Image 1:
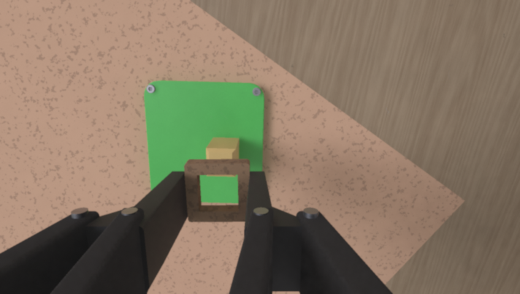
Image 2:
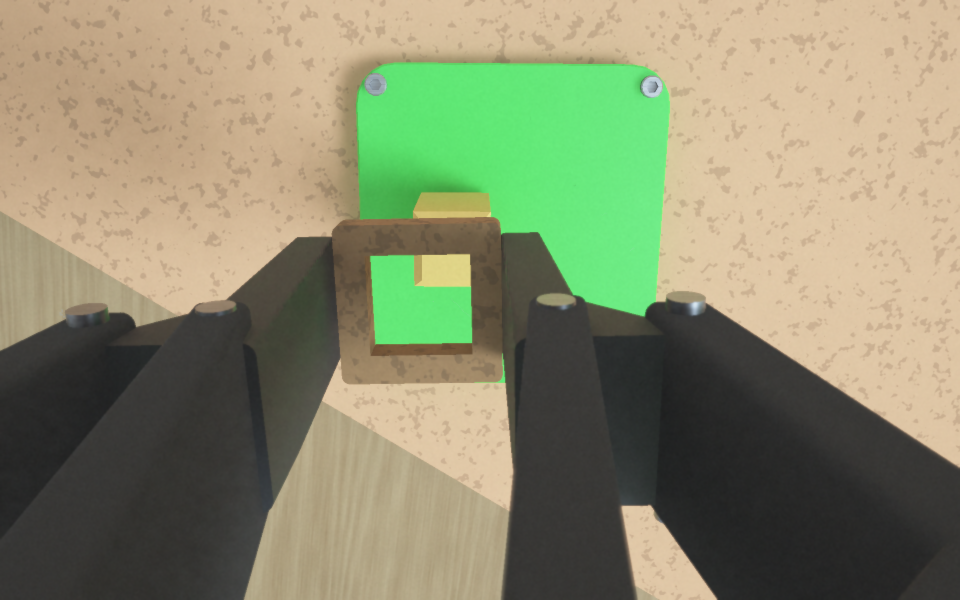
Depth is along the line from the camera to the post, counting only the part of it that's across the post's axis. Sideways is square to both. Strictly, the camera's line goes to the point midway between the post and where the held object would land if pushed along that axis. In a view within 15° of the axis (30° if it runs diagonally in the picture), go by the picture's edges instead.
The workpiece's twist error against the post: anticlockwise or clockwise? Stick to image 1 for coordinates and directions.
The twist error is anticlockwise.
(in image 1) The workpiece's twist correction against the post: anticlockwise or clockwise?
The twist correction is clockwise.
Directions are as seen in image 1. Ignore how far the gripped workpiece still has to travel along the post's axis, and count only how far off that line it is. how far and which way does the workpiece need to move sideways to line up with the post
4 mm left
